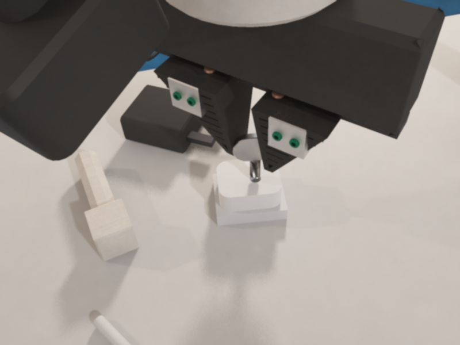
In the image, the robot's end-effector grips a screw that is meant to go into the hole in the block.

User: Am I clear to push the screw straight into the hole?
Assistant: Yes. It's lined up and straight, so guide it straight in.
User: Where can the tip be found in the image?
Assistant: (255, 174)
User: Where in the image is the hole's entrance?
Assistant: (255, 178)
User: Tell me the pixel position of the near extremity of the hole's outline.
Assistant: (255, 182)
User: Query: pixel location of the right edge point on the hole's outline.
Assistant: (261, 178)
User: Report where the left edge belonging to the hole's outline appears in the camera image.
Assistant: (249, 178)
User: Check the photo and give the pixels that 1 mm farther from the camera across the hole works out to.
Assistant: 1.4
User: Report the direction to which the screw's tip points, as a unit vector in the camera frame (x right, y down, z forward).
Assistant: [0.04, 0.67, 0.74]
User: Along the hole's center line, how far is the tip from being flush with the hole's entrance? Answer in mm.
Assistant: 2.9 mm
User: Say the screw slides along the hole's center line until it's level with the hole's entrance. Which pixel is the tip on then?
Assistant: (255, 178)
